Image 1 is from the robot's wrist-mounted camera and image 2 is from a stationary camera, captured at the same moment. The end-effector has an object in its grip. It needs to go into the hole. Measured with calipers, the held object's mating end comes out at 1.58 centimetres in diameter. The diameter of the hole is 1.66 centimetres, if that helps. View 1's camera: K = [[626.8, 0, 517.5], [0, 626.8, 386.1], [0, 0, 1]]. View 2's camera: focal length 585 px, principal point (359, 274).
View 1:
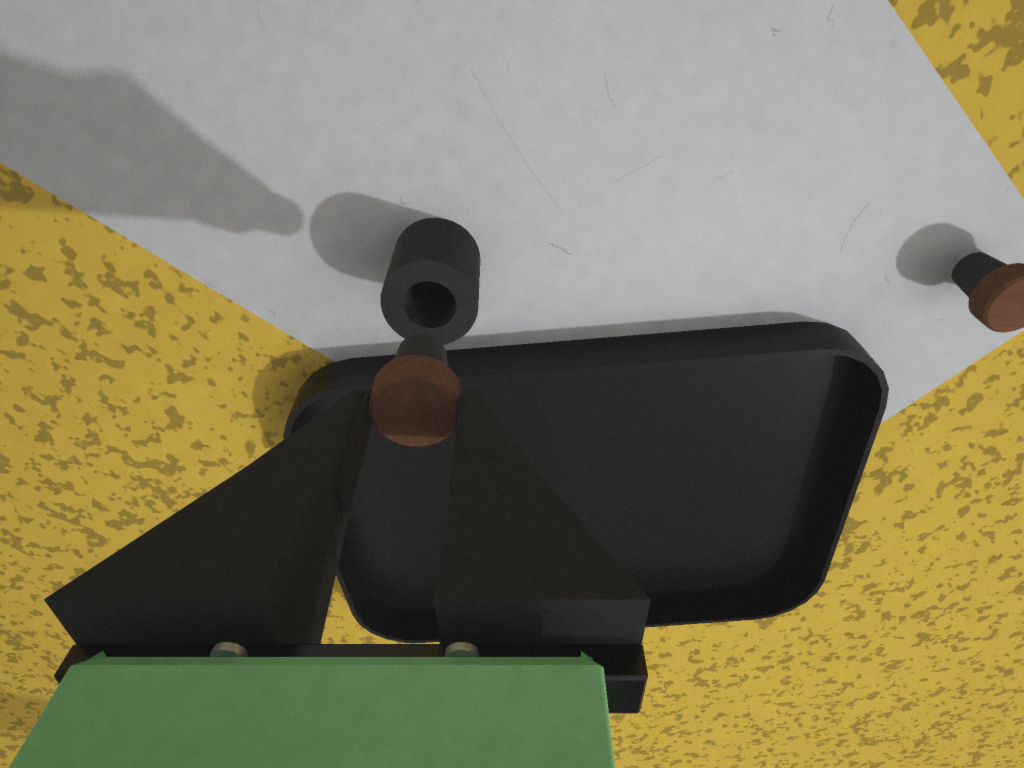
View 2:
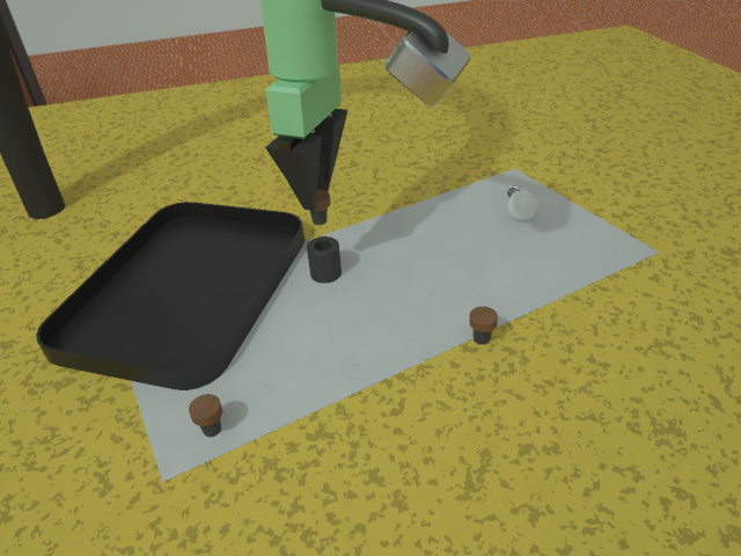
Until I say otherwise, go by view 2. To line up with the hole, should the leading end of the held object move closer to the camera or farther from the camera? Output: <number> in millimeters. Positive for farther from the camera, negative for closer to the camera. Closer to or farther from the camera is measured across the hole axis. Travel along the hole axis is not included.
0.2

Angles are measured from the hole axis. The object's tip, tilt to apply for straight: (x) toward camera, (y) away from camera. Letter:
x

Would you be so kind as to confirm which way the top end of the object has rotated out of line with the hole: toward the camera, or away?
Toward
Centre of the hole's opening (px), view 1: (429, 305)
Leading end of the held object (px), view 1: (422, 354)
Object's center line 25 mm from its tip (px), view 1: (415, 408)
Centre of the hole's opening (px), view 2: (322, 245)
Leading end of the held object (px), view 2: (319, 220)
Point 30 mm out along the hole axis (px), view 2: (319, 218)
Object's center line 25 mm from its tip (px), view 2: (317, 197)
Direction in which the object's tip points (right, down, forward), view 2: [0.03, 0.76, 0.65]
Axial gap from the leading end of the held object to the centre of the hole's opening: 27.4 mm
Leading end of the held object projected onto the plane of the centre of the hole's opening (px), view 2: (322, 245)
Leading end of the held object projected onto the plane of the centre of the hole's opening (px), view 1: (430, 305)

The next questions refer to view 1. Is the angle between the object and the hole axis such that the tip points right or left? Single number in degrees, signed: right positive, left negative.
-1
